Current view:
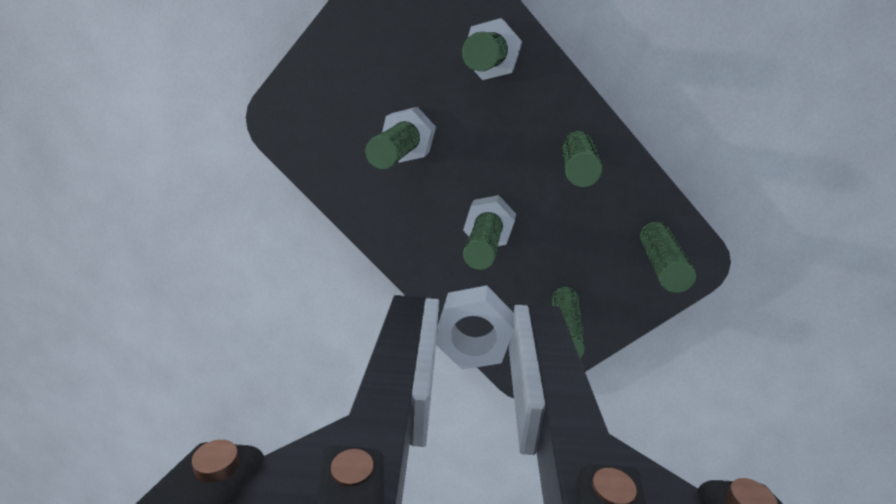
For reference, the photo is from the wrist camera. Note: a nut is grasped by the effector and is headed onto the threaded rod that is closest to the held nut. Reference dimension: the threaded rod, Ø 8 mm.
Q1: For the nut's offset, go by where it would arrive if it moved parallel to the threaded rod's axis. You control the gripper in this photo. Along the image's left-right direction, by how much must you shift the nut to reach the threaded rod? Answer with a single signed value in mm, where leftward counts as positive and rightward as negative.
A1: +3.0 mm
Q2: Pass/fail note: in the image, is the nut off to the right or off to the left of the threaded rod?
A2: Off to the right
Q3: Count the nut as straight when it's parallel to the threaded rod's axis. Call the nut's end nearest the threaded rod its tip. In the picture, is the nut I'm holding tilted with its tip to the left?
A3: Yes
